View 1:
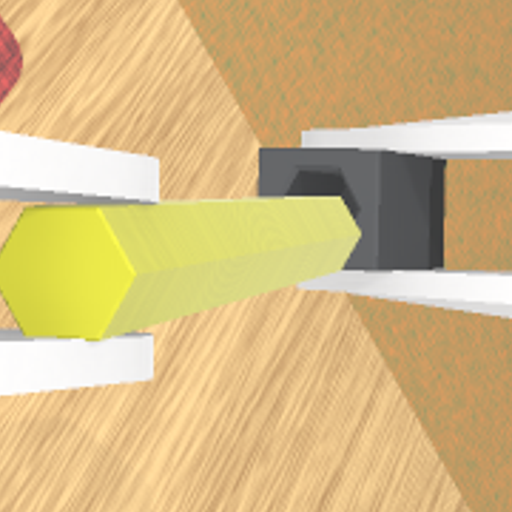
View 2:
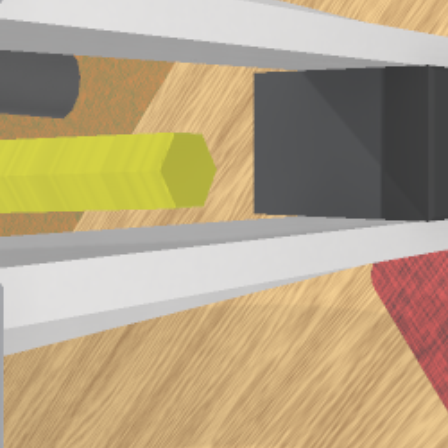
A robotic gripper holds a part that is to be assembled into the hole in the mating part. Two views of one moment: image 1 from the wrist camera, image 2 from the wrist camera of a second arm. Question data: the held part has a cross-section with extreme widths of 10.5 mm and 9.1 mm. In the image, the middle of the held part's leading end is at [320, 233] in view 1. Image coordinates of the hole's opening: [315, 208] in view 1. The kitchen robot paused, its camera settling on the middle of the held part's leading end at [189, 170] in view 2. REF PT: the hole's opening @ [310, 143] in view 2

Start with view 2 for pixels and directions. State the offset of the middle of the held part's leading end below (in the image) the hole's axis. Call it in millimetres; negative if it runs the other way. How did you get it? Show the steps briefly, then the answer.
Tip at [189, 170], hole at [310, 143]
Gap along the axis ≈ 12.8 mm
Pushed straight in, it lands at [266, 171]
Its miss has a component of 28.6 px toward the bottom of the picture
Scale that way ≈ 8.43 px/mm
Offset = 28.6 / 8.43 = 3.4 mm
Answer: 3.4
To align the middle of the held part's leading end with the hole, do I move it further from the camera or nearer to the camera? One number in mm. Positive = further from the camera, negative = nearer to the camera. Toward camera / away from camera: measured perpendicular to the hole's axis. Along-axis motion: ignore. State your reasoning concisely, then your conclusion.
View 2: tip at [189, 170], hole at [310, 143]
View 1: tip at [320, 233], hole at [315, 208]
Let g be the gap along the axis, d the offset away from view 2's camera, and s the offset downward in view 2
s ≈ 3.4 mm
In view 2 it looks 13.8 mm out along the axis: 0.71 g - 0.71 d + 0.01 s = 13.8
In view 1 it looks -0.7 mm out along the axis: 0.43 g + 0.9 d - 0.05 s = -0.7
Solving: g = 12.7 mm, d = -6.7 mm
Answer: 6.7
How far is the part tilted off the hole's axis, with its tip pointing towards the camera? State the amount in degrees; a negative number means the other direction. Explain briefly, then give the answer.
Tip at [189, 170]
20 mm back along its center line: [51, 174]
If it were straight, that would be at [83, 168]
The difference has a component of 35.0 px nearer to the camera
At about 7.68 px/mm, that's 35.0 / 7.68 = 4.6 mm
Its rear end leans asin(4.6 / 20) = 13° that way, so its tip points further from the camera
Answer: -13
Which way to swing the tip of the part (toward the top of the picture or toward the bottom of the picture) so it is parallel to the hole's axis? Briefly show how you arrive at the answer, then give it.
Tip at [189, 170]
20 mm back along its center line: [51, 174]
If it were straight, that would be at [83, 168]
The difference has a component of 6.4 px toward the bottom of the picture
At about 7.81 px/mm, that's 6.4 / 7.81 = 0.8 mm
Its rear end leans asin(0.8 / 20) = 2° that way, so its tip points toward the top of the picture
Answer: Down
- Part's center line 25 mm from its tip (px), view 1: [271, 241]
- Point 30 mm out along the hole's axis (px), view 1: [202, 201]
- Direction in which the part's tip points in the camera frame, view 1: [0.14, -0.05, 0.99]
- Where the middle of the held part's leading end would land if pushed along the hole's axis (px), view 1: [361, 234]
